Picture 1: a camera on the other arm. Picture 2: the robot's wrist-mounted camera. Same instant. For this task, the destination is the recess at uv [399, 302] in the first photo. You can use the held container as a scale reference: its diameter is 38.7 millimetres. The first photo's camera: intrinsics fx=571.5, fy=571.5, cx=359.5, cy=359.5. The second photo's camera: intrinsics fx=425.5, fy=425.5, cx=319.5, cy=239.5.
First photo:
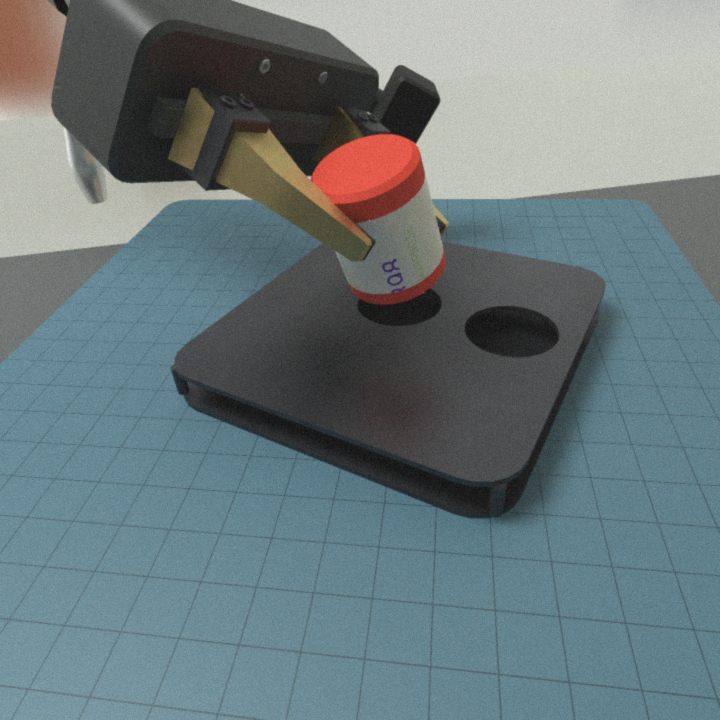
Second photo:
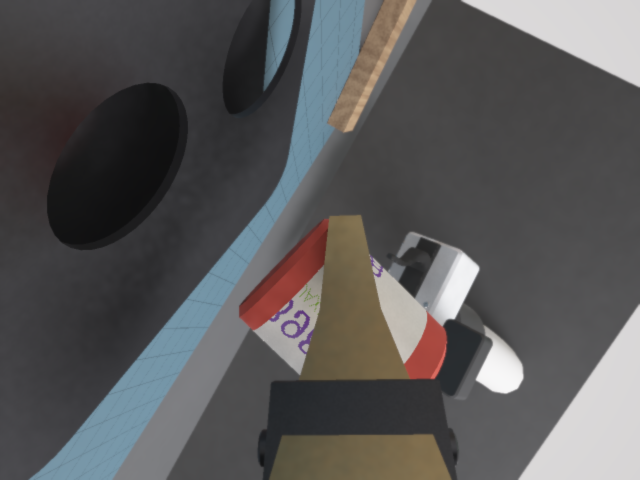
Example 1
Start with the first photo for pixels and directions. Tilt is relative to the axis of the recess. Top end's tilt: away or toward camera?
toward
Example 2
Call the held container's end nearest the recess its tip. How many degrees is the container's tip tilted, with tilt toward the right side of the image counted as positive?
13°
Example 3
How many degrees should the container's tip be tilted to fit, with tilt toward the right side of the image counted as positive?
-13°
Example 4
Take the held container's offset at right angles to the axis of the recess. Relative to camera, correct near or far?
Far
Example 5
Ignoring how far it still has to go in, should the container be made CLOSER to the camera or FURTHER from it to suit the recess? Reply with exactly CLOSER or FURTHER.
FURTHER
